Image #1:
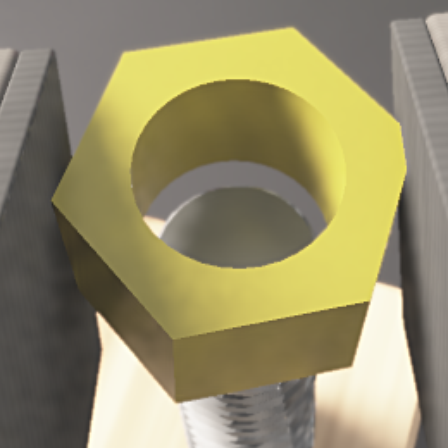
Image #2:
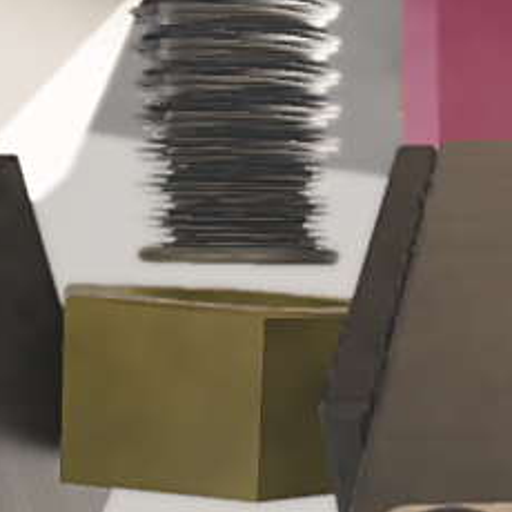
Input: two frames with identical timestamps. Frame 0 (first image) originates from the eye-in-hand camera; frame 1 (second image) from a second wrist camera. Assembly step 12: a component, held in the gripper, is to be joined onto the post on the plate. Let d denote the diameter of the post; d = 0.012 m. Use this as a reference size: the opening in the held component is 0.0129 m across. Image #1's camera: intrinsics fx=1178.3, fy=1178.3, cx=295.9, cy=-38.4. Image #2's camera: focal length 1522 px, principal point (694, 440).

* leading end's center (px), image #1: (234, 246)
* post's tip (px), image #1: (235, 258)
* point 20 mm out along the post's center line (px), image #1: (222, 100)
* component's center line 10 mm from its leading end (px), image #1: (238, 170)
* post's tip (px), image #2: (240, 264)
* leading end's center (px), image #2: (241, 297)
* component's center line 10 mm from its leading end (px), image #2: (234, 464)
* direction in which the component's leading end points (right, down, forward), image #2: [0.08, -0.99, -0.13]
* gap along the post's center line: 0.002 m
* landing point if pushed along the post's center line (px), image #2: (240, 264)
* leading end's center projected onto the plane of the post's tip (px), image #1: (235, 258)
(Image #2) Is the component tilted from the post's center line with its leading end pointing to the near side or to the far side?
near side
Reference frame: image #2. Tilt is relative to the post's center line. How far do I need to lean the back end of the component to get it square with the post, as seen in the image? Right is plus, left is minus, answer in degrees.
3°
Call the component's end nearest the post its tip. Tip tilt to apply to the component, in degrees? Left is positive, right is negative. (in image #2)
+3°
